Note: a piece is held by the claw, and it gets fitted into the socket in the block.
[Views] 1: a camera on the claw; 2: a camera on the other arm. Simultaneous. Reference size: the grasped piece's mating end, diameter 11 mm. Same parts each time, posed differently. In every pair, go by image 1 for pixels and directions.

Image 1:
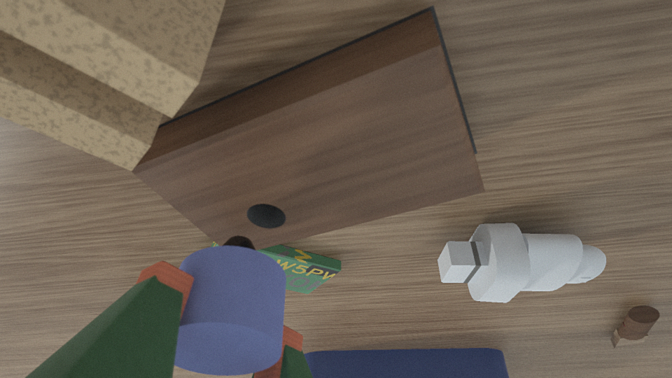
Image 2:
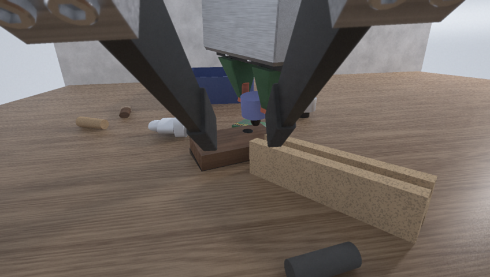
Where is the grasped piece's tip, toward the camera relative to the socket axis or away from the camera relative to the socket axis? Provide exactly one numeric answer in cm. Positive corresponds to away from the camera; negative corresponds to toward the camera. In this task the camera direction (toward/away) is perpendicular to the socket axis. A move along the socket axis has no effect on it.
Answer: 1.0
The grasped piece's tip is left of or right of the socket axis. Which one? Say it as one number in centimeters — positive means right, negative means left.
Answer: -0.6
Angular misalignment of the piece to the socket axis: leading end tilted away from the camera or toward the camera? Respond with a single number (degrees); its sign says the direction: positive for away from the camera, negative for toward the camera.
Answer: 5
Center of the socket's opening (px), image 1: (266, 216)
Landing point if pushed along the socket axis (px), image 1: (242, 232)

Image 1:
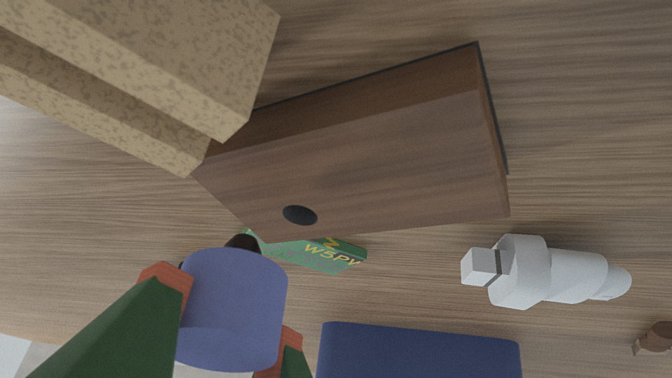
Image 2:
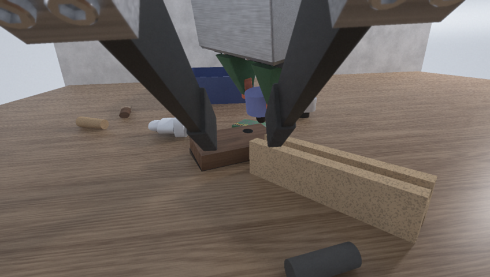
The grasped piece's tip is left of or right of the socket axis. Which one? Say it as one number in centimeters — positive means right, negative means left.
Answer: -1.3
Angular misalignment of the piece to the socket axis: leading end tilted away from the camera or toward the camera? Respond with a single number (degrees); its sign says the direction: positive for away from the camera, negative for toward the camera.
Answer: 7
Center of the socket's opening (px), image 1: (299, 215)
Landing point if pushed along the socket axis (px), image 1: (256, 208)

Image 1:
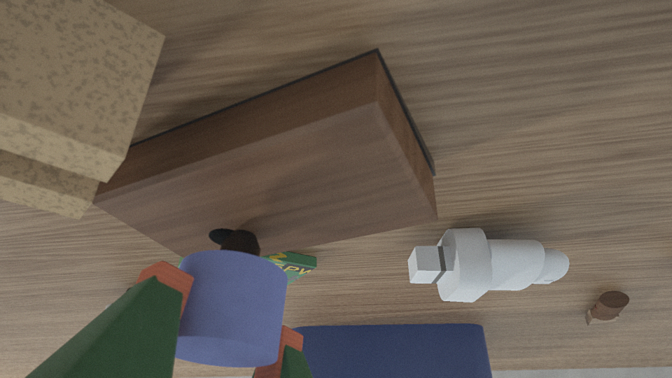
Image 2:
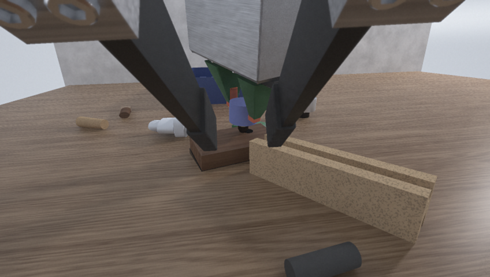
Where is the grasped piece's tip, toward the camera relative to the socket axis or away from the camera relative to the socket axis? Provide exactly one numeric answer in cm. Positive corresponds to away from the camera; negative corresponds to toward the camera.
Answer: -0.3
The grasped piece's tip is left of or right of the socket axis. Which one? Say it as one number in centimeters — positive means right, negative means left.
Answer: 0.4
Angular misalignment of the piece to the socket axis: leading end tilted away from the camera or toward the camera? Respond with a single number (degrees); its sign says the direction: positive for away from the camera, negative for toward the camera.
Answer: 0
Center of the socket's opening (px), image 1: (228, 238)
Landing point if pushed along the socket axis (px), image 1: (243, 235)

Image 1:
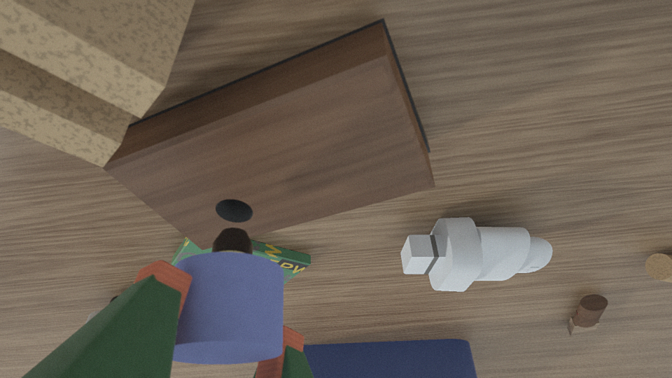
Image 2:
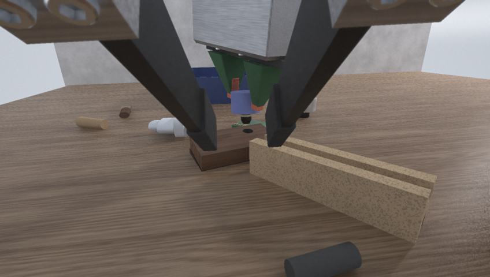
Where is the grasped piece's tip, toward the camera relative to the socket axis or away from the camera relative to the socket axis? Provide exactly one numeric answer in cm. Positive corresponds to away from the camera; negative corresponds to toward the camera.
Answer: -0.2
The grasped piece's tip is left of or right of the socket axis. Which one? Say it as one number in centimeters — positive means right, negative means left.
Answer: 0.1
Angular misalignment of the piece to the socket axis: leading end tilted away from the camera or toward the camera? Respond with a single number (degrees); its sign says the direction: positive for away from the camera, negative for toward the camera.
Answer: -8
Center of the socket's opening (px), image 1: (234, 211)
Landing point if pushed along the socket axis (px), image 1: (239, 208)

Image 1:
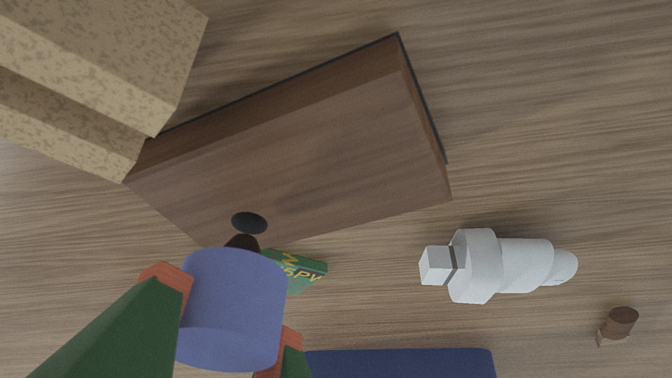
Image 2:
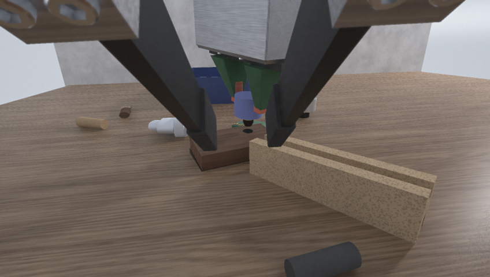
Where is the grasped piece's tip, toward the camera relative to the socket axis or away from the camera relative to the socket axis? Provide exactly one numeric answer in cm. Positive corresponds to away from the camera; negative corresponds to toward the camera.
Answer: 0.0
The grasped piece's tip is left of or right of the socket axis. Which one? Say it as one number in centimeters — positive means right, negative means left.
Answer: 0.0
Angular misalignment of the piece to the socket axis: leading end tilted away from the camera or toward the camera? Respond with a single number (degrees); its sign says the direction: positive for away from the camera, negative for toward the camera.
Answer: 0
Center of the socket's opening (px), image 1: (249, 223)
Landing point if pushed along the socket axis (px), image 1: (249, 223)
